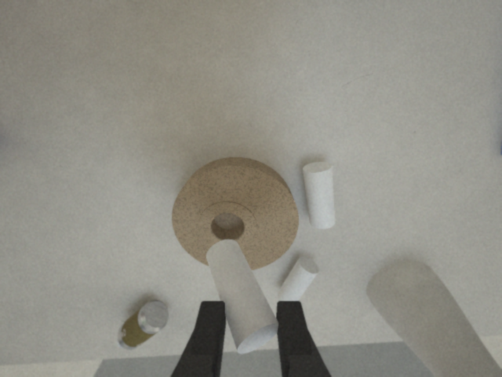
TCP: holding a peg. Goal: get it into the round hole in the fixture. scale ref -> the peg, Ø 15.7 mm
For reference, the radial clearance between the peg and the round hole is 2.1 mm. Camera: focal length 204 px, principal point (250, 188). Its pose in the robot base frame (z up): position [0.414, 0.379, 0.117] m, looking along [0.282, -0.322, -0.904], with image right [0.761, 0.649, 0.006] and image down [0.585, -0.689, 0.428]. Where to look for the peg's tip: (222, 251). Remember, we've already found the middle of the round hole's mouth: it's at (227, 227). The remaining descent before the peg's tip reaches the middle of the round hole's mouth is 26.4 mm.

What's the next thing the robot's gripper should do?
Tilt the peg's rear end 26 deg to the left and 5 deg toward the viewer, pivoting on its tip. Move the peg 5.6 mm away from the viewer. Then push it straight in.
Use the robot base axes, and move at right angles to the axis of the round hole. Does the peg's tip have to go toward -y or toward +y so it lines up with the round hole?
-y
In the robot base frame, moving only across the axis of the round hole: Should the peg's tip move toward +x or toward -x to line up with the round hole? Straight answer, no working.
+x
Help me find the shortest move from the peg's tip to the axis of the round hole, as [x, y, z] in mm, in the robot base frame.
[3.2, -4.7, 0.0]
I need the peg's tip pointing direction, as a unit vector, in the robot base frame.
[-0.42, -0.15, -0.90]
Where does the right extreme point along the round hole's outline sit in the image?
(244, 230)
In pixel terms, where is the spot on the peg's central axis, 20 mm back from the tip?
(239, 290)
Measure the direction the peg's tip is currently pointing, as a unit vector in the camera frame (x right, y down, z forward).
[-0.42, -0.52, 0.74]
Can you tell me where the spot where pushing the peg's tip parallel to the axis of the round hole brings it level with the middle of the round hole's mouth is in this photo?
(228, 219)
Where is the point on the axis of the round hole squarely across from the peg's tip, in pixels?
(222, 261)
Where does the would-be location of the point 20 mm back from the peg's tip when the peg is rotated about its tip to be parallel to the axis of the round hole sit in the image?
(216, 289)
